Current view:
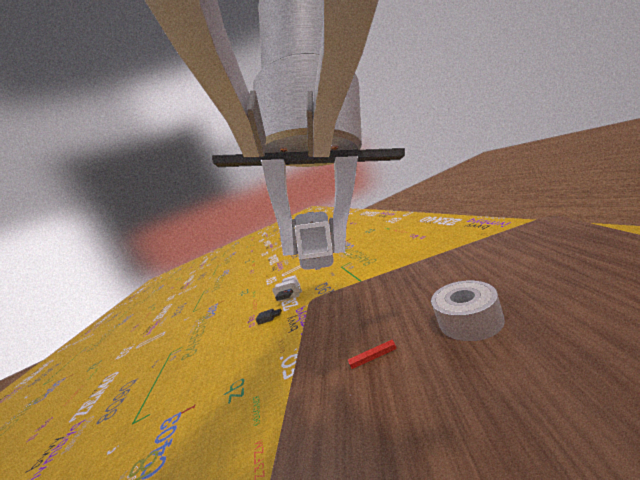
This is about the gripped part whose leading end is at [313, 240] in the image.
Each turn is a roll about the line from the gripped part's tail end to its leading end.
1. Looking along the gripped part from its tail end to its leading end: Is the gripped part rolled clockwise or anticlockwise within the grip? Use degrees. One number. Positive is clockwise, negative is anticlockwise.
5
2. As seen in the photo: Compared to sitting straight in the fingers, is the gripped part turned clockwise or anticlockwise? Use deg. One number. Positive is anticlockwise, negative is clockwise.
5
